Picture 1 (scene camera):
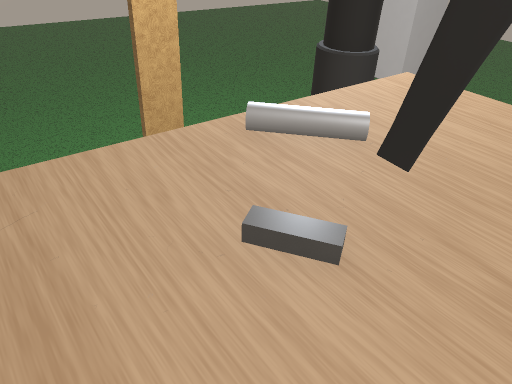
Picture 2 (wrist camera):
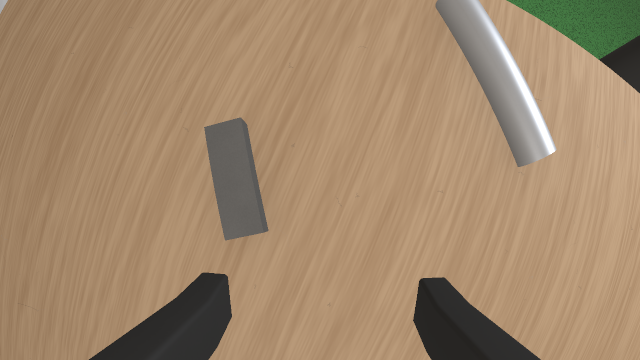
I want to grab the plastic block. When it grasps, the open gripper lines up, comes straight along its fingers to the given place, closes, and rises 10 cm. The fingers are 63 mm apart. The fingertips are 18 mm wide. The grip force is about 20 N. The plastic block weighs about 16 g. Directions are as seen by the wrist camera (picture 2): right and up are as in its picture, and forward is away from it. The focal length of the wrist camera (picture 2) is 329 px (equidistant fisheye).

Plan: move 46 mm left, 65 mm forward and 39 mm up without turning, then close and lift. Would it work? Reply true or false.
true

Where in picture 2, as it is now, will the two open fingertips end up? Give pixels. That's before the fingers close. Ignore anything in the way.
(180, 180) and (293, 183)

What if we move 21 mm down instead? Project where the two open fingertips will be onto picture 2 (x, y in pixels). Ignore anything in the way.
(234, 351) and (411, 355)

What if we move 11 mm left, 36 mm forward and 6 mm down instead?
(228, 282) and (368, 287)
